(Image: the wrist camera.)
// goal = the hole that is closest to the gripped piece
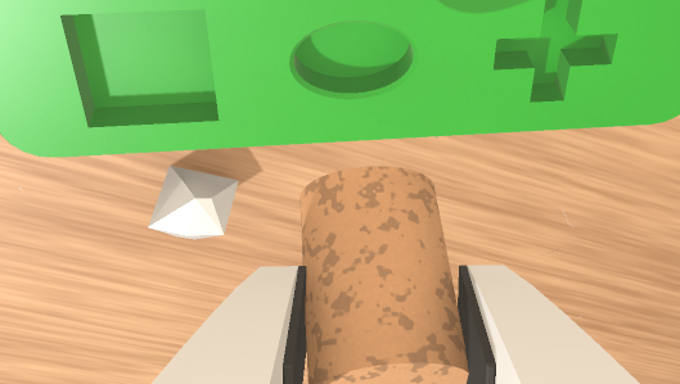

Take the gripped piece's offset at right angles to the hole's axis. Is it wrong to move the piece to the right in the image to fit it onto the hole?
No

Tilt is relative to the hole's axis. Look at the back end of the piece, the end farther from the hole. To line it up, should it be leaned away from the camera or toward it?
Toward it

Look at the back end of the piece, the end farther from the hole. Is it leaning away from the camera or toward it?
Away

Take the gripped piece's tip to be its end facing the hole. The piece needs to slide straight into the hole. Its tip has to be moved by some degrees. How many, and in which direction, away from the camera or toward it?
12 degrees, away from the camera.
